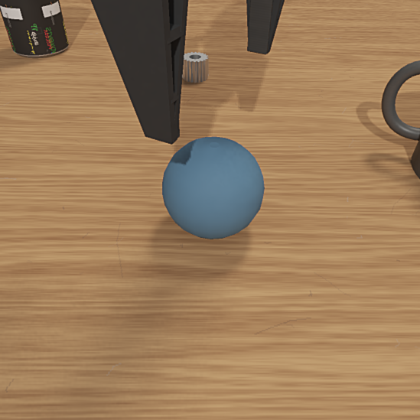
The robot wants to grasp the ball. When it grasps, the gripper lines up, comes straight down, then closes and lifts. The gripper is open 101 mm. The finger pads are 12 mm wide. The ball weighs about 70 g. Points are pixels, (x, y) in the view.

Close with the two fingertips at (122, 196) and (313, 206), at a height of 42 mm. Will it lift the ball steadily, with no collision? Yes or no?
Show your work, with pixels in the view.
Way in: clear.
The fingers overlap it by 12 mm from their tips.
They meet a corner or a slope.
That's too steep for friction to hold.
Answer: No
